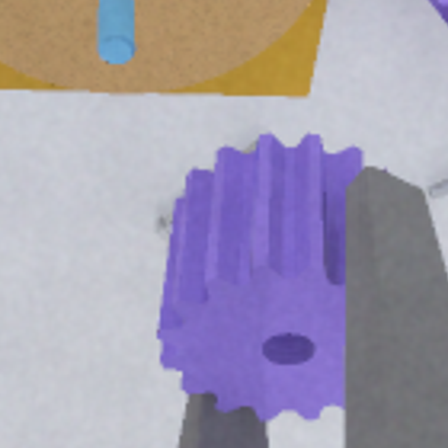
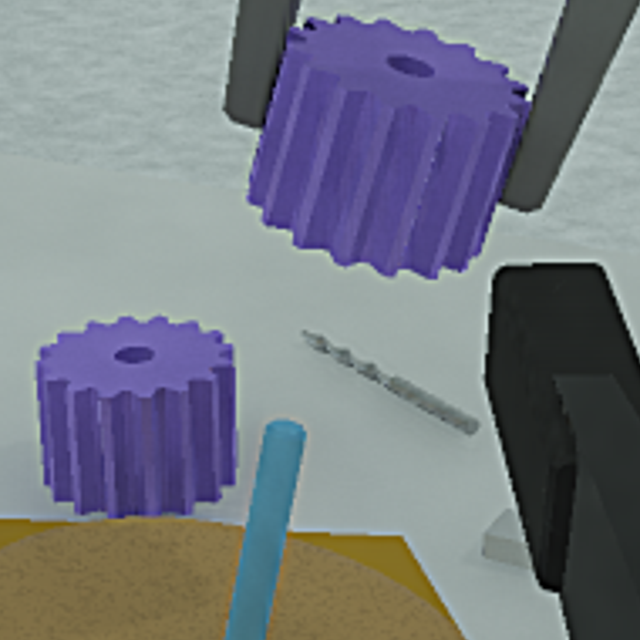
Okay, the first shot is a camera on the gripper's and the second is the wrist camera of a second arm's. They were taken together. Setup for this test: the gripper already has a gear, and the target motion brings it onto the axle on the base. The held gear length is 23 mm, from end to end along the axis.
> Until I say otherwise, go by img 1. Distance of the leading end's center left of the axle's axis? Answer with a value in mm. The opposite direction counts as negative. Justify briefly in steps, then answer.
Leading end at (289, 217), axle at (116, 52)
Gap along the axis ≈ 20.9 mm
Pushed straight on, it lands at (271, 125)
Its miss has a component of 145.0 px right
Scale that way ≈ 6.47 px/mm
Offset = 145.0 / 6.47 = 22.4 mm
So: -22.4
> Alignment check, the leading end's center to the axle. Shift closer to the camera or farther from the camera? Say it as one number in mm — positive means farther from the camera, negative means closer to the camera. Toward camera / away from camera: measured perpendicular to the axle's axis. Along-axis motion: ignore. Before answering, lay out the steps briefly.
Img 1: leading end at (289, 217), axle at (116, 52)
Img 2: leading end at (363, 218), axle at (286, 426)
Let g be the gap along the axis, d the offset away from img 1's camera, and s the offset to the right in img 1
s ≈ 22.4 mm
In img 1 it looks 24.2 mm out along the axis: 0.59 g + 0.8 d - 0.11 s = 24.2
In img 2 it looks 30.4 mm out along the axis: 0.92 g + 0.19 d + 0.35 s = 30.4
Solving: g = 20.8 mm, d = 18.0 mm
So: -18.0
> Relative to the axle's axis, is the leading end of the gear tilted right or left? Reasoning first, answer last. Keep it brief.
Leading end at (289, 217)
20 mm back along its center line: (288, 330)
If it were straight, that would be at (311, 327)
The difference has a component of 22.7 px left
At about 7.65 px/mm, that's 22.7 / 7.65 = 3.0 mm
Its back end leans asin(3.0 / 20) = 9° that way, so its leading end points right
So: Right
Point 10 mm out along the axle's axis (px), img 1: (117, 93)
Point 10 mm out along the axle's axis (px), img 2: (300, 355)
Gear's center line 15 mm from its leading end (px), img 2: (393, 120)
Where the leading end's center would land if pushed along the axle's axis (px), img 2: (335, 355)
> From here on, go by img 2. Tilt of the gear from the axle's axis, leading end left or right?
Left
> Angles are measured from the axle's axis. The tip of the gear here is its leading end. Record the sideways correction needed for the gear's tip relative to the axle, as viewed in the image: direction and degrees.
Right, 5°
